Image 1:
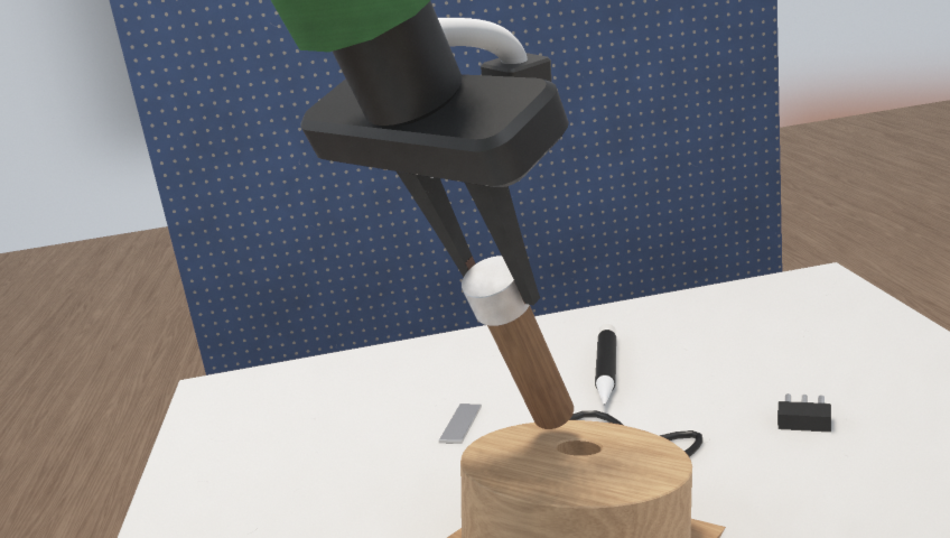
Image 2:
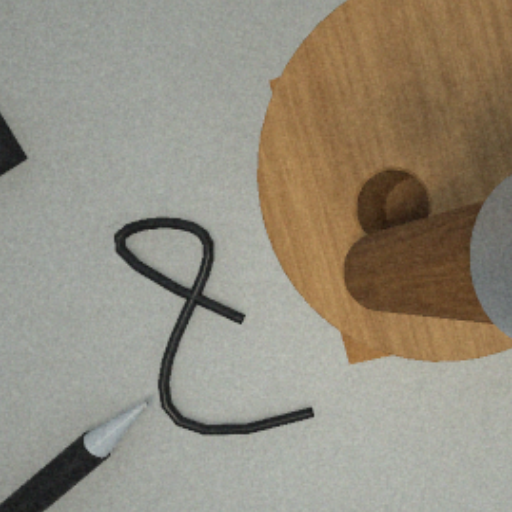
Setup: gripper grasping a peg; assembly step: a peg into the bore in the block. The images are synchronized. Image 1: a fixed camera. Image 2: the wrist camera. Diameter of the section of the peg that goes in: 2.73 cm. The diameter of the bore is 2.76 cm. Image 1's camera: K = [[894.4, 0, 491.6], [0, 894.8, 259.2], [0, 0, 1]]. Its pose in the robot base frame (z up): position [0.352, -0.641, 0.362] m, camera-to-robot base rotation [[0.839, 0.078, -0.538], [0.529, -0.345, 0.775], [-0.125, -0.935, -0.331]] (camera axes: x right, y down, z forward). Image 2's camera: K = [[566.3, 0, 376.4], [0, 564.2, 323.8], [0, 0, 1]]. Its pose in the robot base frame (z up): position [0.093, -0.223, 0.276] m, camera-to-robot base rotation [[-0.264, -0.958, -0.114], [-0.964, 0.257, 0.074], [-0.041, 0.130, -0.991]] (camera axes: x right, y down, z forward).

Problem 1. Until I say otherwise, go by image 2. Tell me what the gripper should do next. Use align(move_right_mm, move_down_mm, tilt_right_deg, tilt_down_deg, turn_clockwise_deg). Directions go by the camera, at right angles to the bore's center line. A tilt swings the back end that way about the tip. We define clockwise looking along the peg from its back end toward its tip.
align(-0.2, -21.9, -33, 7, 0)
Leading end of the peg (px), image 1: (553, 412)
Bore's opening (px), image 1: (578, 446)
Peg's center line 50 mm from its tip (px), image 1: (528, 358)
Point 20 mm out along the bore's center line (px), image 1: (579, 415)
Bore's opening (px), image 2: (391, 208)
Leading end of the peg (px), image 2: (381, 271)
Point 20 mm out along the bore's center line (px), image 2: (378, 207)
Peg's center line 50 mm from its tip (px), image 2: (444, 266)
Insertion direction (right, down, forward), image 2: [0.25, -0.18, 0.95]
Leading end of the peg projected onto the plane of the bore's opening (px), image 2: (391, 267)
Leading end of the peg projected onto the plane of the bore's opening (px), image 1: (553, 437)
